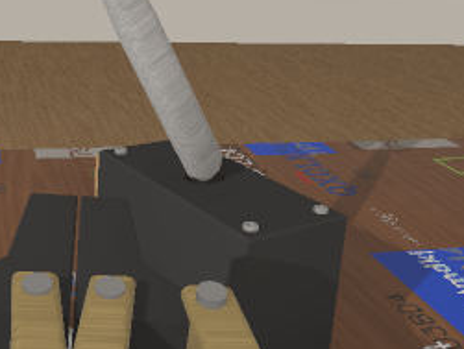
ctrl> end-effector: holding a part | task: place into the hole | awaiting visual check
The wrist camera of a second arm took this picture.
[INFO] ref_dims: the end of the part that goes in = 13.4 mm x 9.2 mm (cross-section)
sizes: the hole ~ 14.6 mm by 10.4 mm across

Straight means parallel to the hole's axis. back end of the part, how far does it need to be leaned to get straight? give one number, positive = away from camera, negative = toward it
+21°

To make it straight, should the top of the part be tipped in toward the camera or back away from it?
It should be tipped 21 degrees back away from the camera.

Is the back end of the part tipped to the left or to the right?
left

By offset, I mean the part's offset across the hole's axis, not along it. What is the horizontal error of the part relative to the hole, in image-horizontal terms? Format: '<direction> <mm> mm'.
right 1.2 mm
